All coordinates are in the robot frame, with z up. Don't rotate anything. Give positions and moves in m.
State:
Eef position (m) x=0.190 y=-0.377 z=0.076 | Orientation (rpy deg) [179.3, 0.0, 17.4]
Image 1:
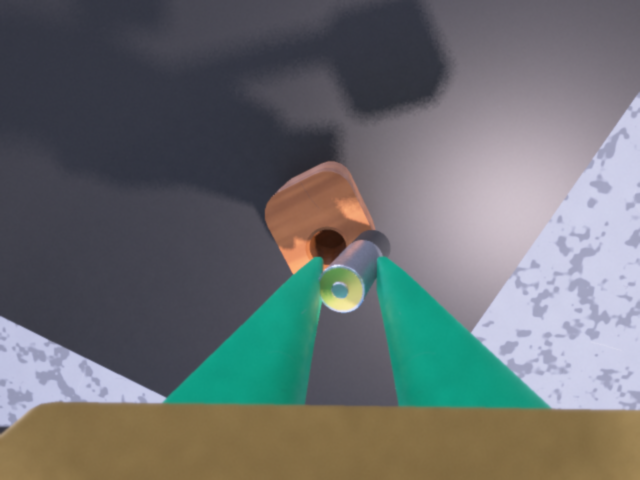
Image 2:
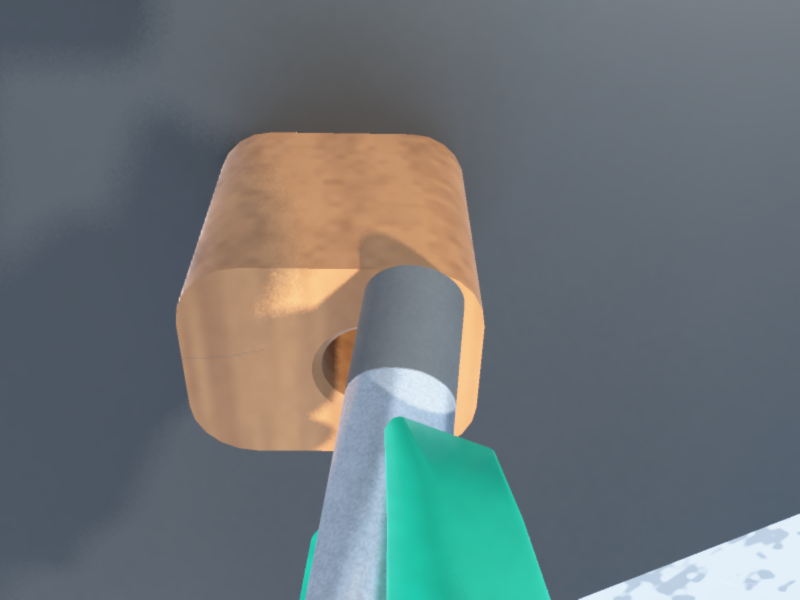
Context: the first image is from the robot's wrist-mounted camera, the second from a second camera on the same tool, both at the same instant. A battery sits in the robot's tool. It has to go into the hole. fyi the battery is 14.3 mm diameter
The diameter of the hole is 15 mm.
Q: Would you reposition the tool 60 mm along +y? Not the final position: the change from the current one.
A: x=0.000 y=0.060 z=0.000
